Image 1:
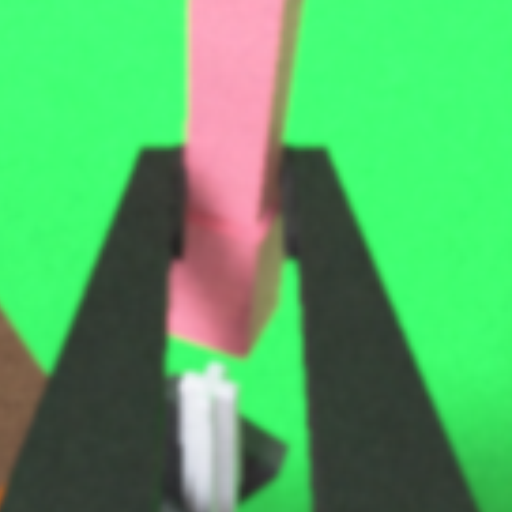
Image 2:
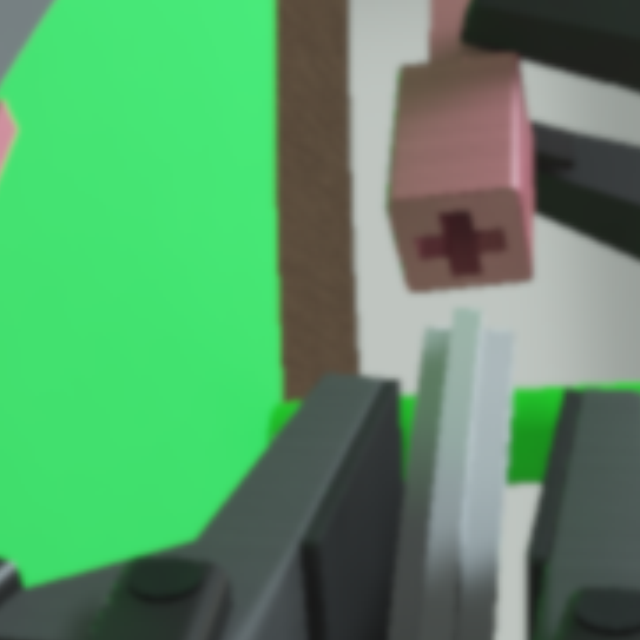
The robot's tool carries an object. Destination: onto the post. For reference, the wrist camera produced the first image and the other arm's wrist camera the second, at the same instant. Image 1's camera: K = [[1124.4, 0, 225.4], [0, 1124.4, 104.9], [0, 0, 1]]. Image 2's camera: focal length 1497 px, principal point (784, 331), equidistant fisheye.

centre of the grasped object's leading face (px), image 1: (221, 317)
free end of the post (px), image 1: (210, 382)
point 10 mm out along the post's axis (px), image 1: (209, 337)
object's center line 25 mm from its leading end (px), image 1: (232, 180)
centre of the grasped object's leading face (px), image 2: (460, 244)
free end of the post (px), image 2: (470, 333)
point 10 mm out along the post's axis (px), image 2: (479, 254)
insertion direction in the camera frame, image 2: [0.05, 0.77, -0.64]
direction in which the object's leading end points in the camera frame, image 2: [0.13, 0.74, -0.66]
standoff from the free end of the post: 12 mm
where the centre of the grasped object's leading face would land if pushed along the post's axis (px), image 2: (449, 340)
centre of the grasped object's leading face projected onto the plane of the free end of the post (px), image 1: (221, 373)
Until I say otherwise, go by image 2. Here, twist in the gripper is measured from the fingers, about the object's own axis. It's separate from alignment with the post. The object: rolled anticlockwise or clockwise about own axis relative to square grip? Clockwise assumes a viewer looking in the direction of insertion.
clockwise
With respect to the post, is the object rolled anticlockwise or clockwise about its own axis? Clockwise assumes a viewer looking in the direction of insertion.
clockwise
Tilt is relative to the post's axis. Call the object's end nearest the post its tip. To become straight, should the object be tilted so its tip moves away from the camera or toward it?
It should be tilted so its tip moves away from the camera.
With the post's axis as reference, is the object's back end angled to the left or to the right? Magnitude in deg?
left, 4 degrees
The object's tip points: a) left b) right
b
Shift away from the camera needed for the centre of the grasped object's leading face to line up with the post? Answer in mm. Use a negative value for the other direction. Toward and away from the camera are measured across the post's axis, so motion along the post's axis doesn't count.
-1
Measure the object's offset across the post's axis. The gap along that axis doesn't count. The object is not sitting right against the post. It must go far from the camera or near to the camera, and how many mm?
Near to the camera, by 1 mm.
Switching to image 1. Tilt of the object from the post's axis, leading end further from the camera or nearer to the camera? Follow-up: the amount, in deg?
nearer, 3 degrees
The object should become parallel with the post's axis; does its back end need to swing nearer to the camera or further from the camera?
nearer
